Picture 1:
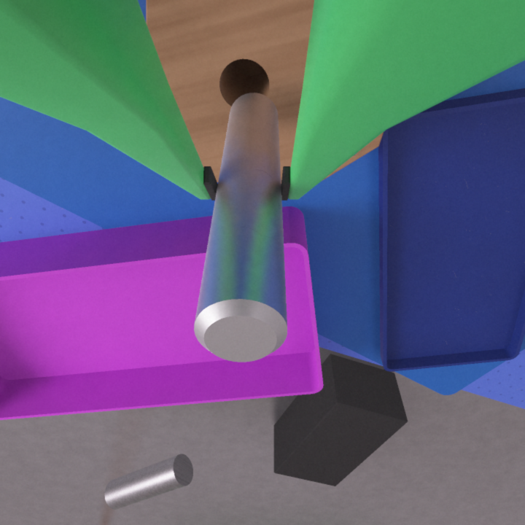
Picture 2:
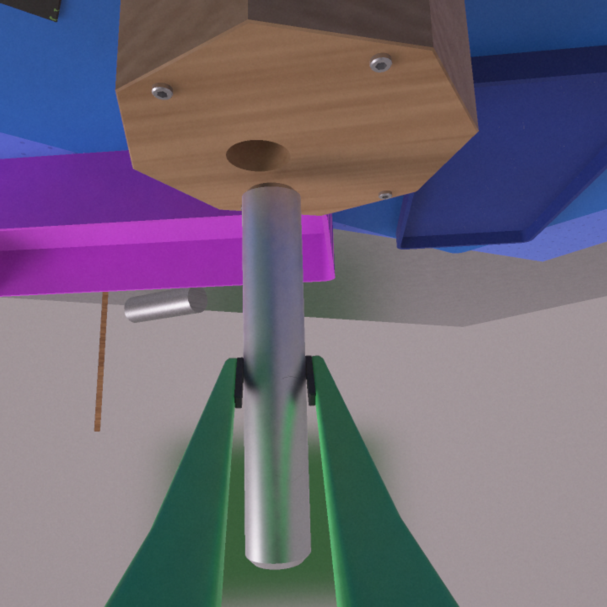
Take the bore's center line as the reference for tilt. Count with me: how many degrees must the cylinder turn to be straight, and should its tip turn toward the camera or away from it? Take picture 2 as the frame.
3.3 degrees, away from the camera.
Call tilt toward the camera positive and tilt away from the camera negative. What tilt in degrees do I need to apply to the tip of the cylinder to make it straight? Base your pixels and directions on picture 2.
-3.3°
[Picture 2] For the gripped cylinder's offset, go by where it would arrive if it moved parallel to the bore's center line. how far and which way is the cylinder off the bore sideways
3.6 mm right
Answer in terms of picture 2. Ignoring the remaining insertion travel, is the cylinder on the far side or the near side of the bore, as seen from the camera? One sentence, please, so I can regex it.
It is on the far side.
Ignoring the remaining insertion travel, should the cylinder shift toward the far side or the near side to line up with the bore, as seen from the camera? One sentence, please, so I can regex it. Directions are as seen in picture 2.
It should shift toward the near side.
